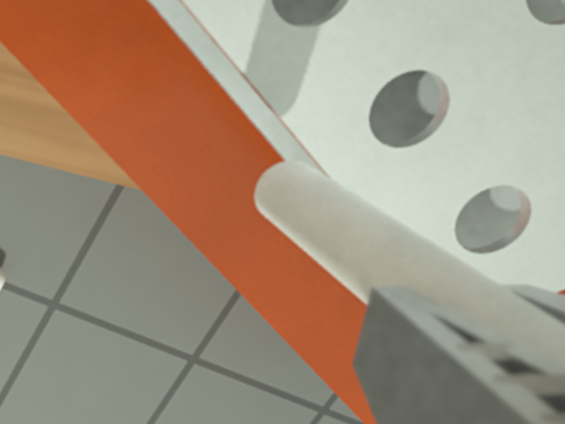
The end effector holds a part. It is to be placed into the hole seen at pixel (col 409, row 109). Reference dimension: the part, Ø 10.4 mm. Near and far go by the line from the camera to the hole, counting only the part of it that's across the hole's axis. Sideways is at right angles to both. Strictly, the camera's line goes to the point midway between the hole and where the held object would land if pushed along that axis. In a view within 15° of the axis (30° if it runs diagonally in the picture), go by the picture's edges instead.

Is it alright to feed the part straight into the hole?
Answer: Not yet. Shift the part 20.5 mm toward the top of the picture and 20.4 mm away from the viewer. Then push it straight in.
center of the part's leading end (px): [284, 189]
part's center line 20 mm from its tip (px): [347, 235]
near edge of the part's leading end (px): [260, 177]
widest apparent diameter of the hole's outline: 89 px
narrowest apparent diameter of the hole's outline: 68 px
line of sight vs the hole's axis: 35°
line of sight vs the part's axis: 31°
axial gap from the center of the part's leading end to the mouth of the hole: 15.1 mm
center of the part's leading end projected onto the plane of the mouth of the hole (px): [247, 162]
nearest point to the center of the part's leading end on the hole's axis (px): [465, 131]
